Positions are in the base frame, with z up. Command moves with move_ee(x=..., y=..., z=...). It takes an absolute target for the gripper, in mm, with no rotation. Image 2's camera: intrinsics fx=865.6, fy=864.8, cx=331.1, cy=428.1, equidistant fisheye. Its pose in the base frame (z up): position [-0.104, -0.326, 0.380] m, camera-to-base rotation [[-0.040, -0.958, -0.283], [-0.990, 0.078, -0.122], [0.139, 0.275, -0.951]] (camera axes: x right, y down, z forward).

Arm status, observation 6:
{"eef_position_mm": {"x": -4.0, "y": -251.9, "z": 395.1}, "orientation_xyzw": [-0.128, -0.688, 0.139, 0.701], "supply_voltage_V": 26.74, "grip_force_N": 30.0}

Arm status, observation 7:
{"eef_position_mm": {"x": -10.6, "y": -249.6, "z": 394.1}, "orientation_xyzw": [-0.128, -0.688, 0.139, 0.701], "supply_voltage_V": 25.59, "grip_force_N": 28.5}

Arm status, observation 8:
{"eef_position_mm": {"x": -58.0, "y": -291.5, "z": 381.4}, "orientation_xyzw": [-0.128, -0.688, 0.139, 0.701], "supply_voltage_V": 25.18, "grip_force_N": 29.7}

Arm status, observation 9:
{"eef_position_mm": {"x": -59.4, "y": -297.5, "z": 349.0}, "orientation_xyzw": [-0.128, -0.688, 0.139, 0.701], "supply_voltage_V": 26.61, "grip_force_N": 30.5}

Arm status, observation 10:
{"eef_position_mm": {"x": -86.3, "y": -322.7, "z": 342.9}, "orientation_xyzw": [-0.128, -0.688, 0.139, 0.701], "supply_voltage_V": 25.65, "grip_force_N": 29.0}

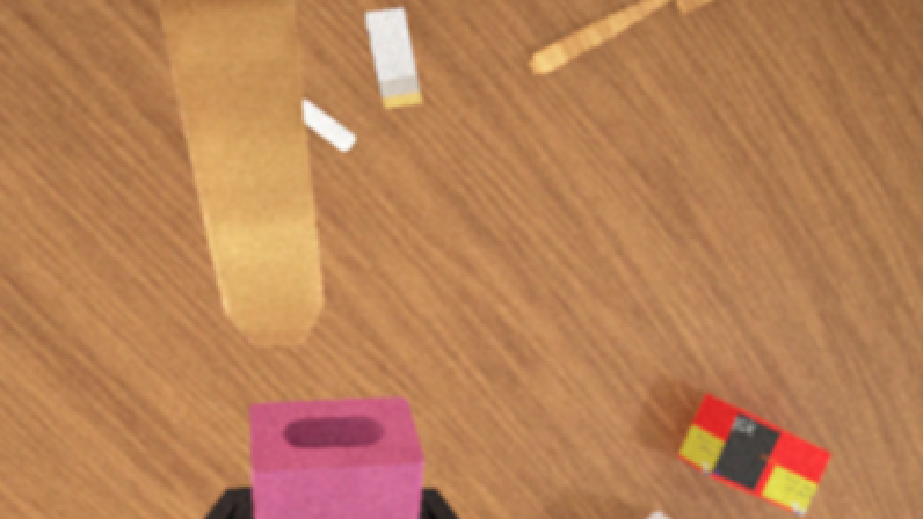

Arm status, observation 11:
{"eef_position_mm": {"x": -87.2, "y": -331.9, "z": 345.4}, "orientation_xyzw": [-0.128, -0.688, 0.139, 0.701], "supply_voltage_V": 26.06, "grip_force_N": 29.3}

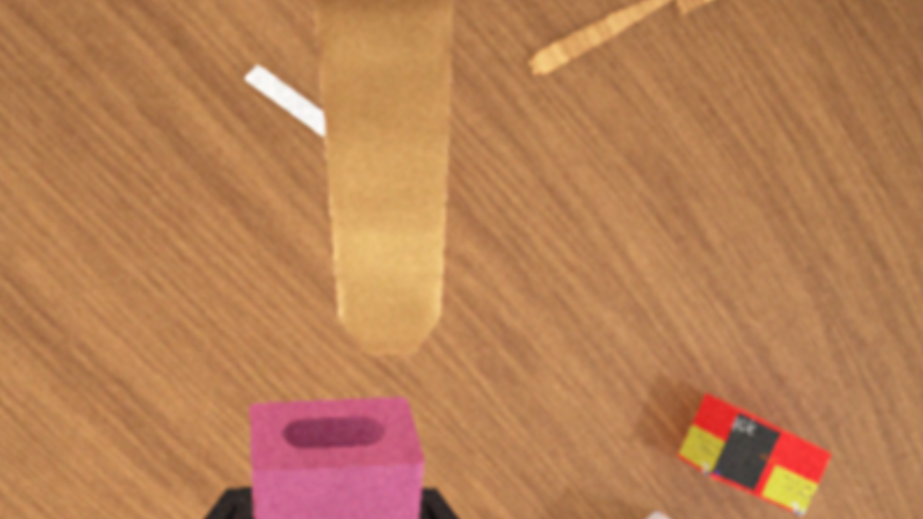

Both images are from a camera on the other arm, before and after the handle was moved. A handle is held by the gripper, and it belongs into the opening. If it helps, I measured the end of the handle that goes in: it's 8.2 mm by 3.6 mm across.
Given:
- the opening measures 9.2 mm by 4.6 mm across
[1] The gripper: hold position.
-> move_ee(x=-87.2, y=-331.9, z=345.4)

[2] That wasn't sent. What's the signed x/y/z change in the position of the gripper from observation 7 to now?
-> {"x": -76.6, "y": -82.3, "z": -48.7}
